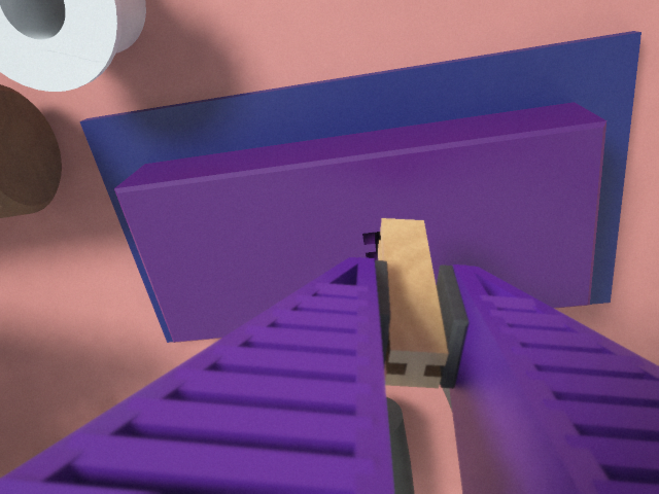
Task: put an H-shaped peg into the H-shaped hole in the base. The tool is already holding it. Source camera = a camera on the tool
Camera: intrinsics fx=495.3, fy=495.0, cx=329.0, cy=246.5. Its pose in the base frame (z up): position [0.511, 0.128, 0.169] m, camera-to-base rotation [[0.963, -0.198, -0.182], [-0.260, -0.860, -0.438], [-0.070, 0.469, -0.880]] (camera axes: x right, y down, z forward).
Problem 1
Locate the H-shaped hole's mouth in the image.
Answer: [381, 246]
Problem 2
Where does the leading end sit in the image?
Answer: [400, 236]
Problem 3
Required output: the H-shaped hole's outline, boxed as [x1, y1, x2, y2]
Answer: [362, 229, 400, 263]
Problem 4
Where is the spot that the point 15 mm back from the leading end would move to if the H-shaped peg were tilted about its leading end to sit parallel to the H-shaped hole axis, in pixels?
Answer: [405, 280]
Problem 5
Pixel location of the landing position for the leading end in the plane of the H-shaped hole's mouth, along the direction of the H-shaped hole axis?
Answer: [395, 197]
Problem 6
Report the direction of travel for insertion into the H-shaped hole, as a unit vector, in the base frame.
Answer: [0.00, 0.00, -1.00]
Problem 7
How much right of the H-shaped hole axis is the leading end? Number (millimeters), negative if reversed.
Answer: +4
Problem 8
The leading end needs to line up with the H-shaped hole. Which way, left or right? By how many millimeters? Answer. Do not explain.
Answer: 4 mm left
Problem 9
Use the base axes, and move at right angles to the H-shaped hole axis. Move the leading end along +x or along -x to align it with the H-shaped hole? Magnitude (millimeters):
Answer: 5 mm -x
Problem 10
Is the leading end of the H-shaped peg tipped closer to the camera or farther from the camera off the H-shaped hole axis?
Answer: closer
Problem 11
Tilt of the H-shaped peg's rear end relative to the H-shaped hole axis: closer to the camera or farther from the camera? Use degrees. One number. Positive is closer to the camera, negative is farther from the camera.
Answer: -10
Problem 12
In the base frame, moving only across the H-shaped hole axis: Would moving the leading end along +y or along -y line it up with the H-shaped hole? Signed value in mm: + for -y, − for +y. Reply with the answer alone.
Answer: +11
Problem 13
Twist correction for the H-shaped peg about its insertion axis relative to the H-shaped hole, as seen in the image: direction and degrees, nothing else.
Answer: counterclockwise 12°
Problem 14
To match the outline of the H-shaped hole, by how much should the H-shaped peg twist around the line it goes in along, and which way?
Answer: Anticlockwise, 12°.
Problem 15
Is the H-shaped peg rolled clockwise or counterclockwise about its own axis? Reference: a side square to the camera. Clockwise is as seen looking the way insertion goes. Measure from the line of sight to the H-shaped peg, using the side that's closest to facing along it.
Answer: clockwise
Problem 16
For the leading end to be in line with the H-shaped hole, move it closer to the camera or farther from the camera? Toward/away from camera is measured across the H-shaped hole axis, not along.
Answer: farther
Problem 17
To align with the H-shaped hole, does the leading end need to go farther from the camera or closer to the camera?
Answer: farther
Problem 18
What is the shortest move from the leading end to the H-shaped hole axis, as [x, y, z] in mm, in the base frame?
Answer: [-5.3, -11.1, 0.0]
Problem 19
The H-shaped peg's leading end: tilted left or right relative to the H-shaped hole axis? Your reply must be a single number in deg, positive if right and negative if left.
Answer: 0
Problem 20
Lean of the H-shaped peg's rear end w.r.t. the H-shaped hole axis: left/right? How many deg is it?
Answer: 0°
